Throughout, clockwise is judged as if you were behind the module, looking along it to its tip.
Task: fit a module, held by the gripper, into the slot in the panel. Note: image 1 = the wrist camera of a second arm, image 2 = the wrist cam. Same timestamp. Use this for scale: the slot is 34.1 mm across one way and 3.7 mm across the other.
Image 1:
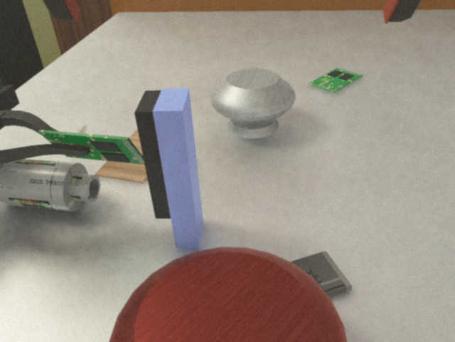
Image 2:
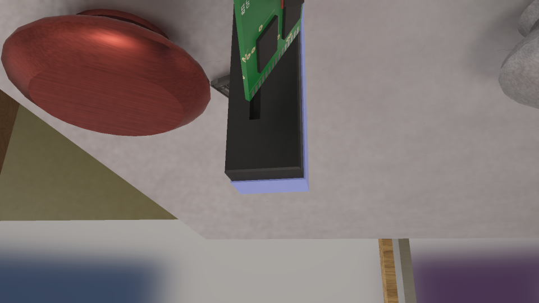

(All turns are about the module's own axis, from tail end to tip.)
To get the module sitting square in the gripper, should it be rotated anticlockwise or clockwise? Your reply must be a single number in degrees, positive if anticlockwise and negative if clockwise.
31
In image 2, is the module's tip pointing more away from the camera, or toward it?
Away
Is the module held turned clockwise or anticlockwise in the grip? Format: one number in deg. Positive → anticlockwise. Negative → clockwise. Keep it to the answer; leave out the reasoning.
-31
